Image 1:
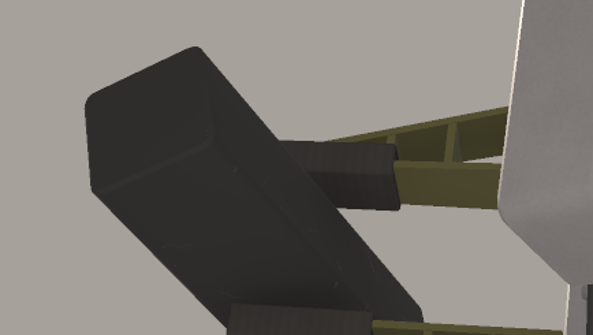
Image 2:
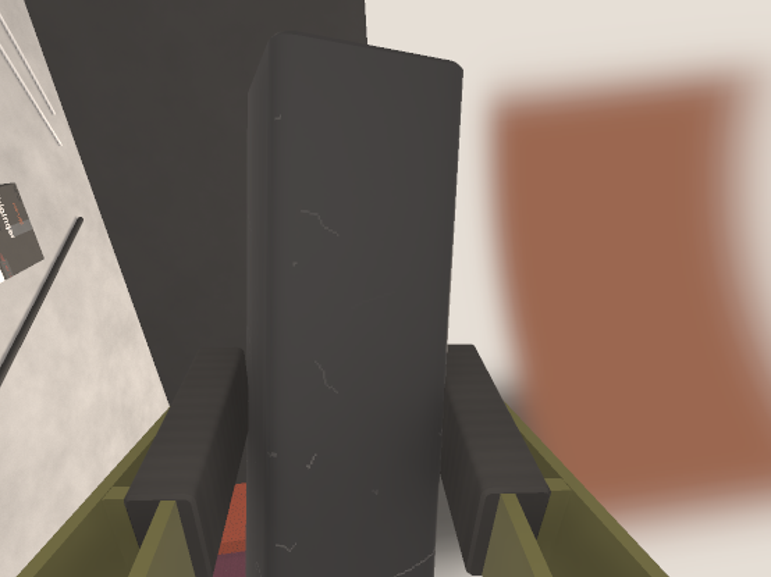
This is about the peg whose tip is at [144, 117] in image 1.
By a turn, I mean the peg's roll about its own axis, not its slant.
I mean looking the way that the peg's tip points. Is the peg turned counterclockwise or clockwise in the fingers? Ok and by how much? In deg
18.3° clockwise

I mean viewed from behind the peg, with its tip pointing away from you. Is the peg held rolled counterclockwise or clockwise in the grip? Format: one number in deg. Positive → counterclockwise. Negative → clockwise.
-18.3
